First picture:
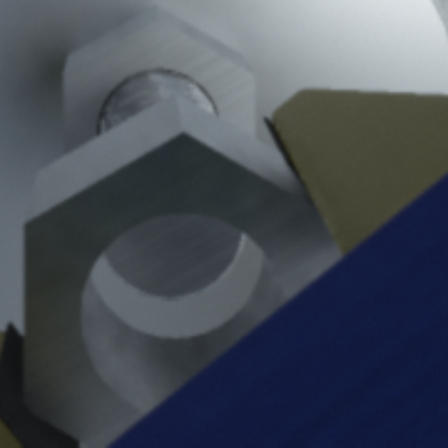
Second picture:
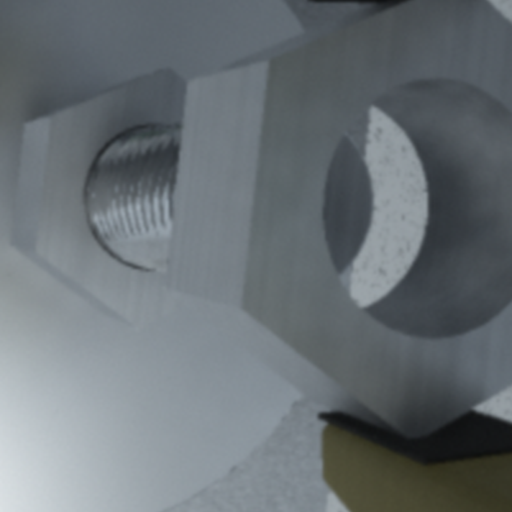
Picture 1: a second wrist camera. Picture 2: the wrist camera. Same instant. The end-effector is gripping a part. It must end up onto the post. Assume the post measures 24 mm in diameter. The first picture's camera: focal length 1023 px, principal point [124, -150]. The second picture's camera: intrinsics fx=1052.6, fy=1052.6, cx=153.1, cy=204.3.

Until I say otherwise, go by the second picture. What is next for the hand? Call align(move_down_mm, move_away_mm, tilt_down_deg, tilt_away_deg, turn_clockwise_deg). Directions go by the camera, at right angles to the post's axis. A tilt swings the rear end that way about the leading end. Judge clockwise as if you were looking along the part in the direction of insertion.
align(-0.2, 0.0, 0, 0, 0)
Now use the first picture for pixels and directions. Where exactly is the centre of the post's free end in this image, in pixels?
[170, 224]
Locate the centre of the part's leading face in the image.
[175, 249]
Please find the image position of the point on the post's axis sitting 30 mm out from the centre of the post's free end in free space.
[181, 315]
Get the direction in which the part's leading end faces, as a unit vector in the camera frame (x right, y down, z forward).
[0.00, 0.00, 1.00]
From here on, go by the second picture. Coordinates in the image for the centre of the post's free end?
[293, 201]
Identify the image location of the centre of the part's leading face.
[333, 205]
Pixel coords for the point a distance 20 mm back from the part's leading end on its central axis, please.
[436, 208]
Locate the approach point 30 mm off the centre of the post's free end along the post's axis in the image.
[437, 206]
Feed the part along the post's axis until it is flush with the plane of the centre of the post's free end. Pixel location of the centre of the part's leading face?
[293, 203]
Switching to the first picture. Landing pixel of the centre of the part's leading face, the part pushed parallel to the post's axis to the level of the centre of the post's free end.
[171, 223]
